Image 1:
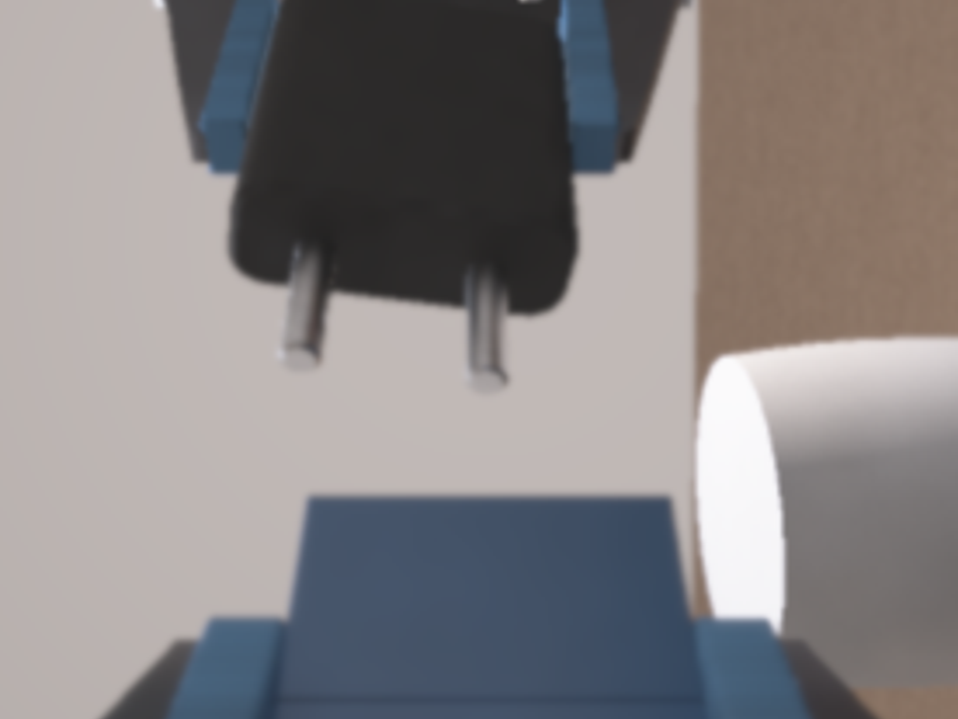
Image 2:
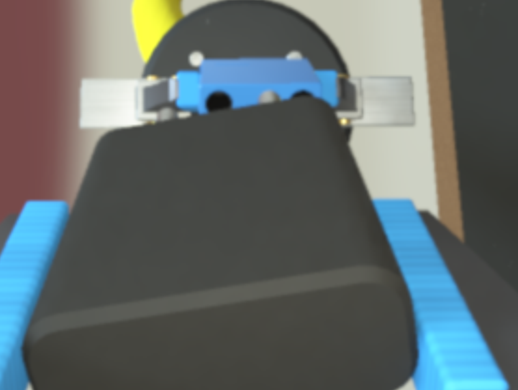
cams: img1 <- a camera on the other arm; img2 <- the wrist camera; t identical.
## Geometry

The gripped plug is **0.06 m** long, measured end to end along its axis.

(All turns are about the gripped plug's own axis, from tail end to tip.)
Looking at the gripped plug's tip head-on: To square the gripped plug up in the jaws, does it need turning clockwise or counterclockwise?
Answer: Counterclockwise
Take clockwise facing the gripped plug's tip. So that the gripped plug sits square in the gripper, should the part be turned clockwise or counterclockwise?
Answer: Counterclockwise
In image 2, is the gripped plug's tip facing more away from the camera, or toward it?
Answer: Away
